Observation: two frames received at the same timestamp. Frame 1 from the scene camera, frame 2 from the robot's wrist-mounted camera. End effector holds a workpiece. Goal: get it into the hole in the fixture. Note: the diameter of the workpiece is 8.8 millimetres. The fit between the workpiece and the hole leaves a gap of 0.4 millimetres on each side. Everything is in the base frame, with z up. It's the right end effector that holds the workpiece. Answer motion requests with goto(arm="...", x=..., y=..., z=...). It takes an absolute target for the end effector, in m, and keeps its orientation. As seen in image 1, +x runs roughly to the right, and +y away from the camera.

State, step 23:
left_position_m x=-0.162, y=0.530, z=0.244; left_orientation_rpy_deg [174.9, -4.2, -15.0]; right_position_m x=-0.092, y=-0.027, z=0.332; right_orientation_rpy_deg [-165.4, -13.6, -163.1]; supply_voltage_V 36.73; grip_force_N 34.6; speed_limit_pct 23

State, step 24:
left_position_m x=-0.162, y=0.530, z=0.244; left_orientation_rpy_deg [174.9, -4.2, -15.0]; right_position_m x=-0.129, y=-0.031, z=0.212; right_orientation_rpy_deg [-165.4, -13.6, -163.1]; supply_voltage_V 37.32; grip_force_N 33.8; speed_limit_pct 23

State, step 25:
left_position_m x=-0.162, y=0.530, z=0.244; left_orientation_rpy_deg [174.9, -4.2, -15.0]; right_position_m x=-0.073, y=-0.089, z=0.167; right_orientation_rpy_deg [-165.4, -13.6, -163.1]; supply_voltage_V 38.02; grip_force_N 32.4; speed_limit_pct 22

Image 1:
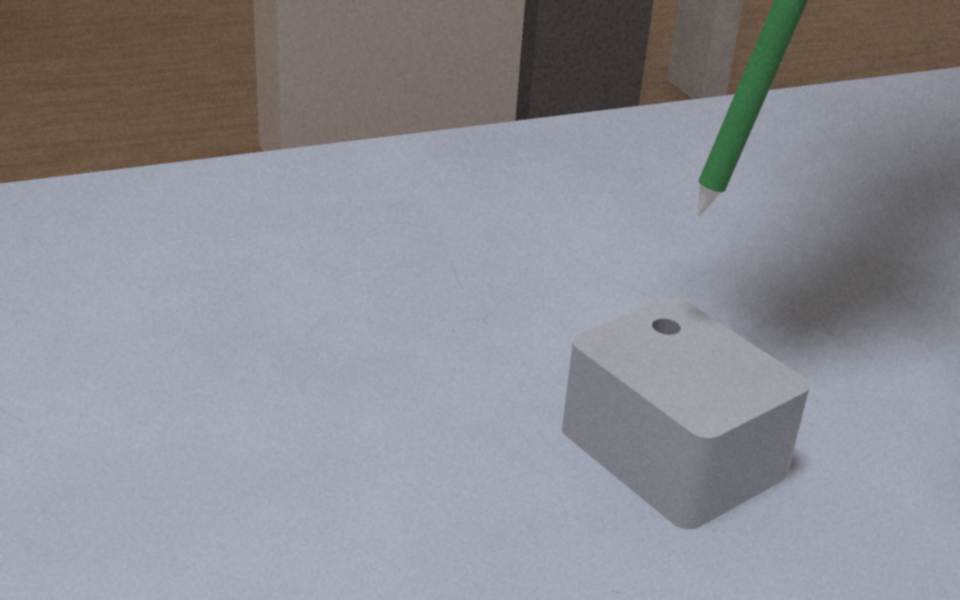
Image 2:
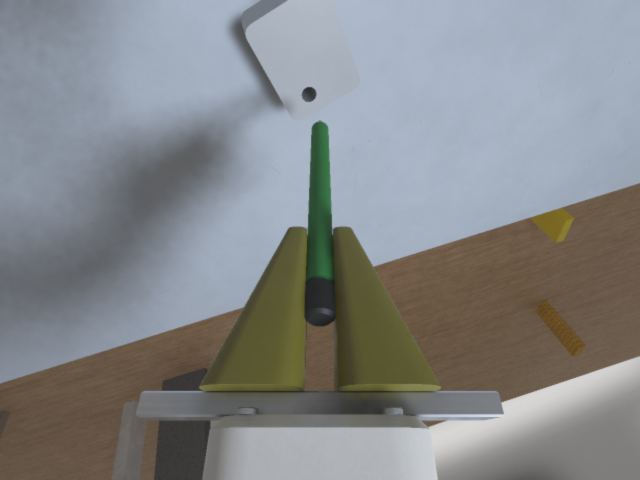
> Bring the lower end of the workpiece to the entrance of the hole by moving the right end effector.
goto(arm="right", x=-0.077, y=-0.088, z=0.124)
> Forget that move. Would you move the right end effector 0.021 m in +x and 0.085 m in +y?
goto(arm="right", x=-0.052, y=-0.004, z=0.167)
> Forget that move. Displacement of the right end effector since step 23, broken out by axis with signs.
x=0.019, y=-0.062, z=-0.165
